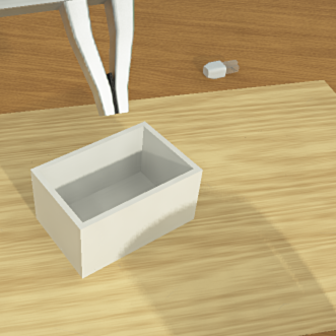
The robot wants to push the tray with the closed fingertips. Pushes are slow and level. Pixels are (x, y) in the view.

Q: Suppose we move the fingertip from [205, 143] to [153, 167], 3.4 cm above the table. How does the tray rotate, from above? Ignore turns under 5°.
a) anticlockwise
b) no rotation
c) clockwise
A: b
